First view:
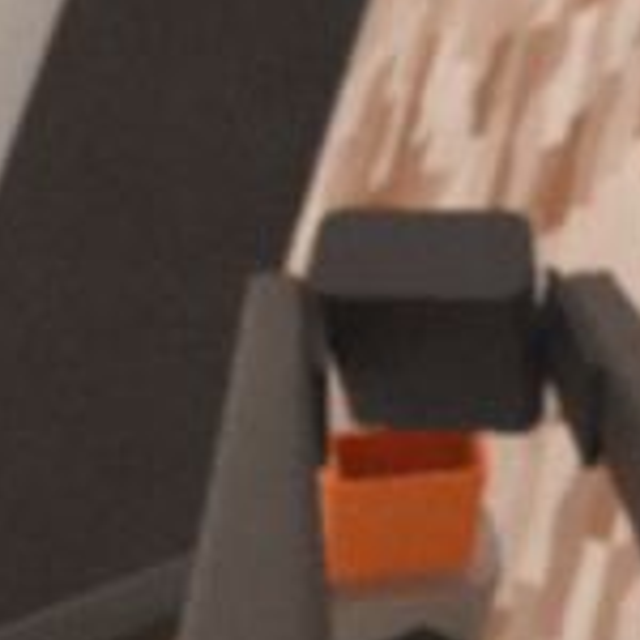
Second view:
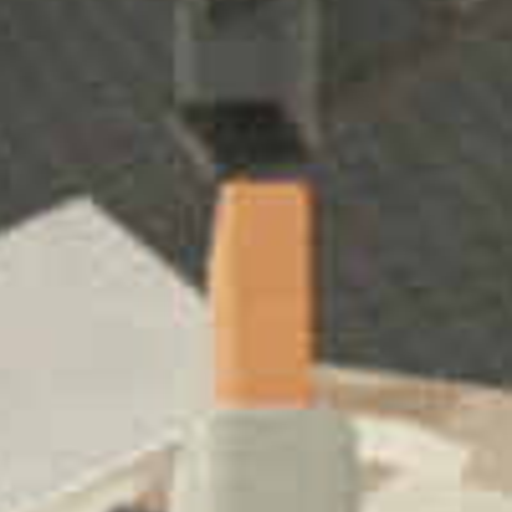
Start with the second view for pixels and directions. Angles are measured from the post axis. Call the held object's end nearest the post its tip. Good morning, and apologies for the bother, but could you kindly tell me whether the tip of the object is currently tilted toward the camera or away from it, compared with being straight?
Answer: Away

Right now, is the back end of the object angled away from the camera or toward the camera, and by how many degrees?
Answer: Toward the camera, 11 degrees

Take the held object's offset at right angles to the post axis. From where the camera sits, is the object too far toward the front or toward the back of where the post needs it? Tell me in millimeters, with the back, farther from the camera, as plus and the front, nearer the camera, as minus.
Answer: +3.5 mm

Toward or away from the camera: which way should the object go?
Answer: Toward the camera
